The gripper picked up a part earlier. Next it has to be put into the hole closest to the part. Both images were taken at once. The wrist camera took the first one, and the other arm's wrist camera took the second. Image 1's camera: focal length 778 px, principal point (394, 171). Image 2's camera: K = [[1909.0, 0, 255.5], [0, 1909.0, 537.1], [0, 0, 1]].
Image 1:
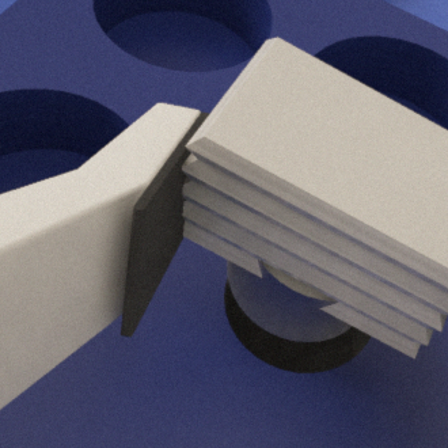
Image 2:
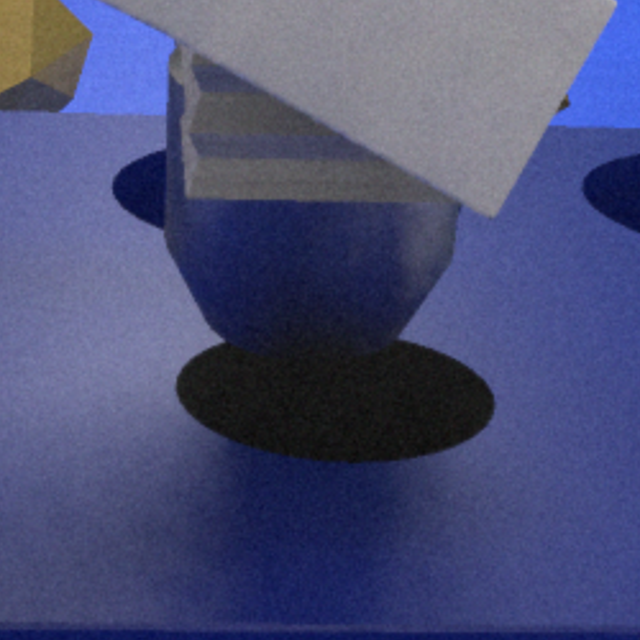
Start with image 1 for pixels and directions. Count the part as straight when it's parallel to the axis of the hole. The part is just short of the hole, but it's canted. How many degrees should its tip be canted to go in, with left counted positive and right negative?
-4°
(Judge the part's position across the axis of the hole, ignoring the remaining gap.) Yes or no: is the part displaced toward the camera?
Yes
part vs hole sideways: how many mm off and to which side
3 mm, left
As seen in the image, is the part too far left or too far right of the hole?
Too far left
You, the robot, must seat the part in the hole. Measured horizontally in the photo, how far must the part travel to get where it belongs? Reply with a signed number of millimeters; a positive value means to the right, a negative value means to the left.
+3 mm
